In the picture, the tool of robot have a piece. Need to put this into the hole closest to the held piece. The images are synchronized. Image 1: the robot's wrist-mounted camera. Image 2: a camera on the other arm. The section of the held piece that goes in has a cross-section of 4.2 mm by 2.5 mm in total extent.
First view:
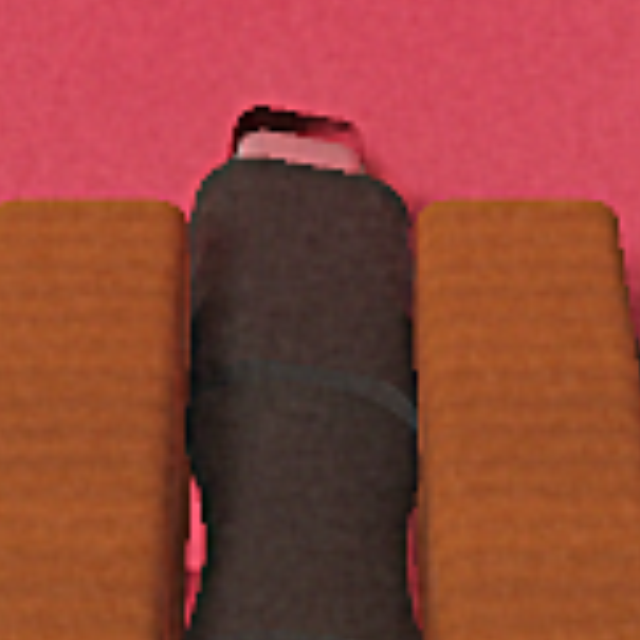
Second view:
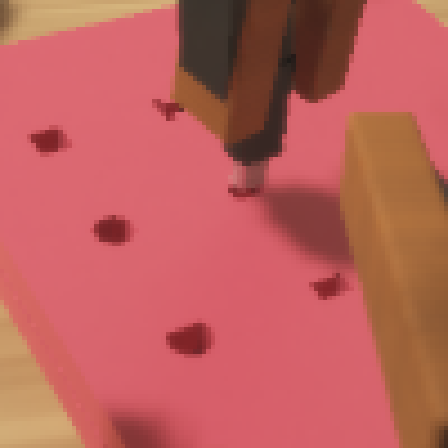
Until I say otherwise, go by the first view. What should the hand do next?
It's lined up and straight, so push it straight in.

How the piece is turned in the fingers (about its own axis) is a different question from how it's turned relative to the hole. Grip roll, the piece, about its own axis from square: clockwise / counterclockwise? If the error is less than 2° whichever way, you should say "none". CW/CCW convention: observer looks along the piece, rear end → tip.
Clockwise

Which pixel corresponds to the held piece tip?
[296, 169]

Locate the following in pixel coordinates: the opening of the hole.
[296, 150]

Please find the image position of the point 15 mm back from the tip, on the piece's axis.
[301, 382]

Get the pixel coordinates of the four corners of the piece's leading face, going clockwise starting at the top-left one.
[242, 124], [365, 146], [350, 213], [228, 191]

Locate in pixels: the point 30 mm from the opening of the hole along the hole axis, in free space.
[314, 627]

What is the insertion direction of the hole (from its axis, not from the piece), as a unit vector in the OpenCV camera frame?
[-0.02, -0.41, 0.91]

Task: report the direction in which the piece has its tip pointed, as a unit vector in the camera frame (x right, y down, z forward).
[-0.01, -0.41, 0.91]

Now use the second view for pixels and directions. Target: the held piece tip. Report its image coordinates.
[248, 181]

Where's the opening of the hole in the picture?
[247, 189]

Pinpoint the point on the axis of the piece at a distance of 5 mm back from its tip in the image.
[253, 148]

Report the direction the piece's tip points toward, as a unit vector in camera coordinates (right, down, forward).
[-0.05, 0.81, 0.59]

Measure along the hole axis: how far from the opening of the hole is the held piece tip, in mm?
1 mm

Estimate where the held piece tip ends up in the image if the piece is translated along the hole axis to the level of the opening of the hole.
[247, 189]

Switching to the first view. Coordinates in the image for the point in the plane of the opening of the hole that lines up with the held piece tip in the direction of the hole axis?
[296, 152]

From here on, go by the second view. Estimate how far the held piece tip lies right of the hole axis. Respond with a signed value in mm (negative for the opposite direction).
0
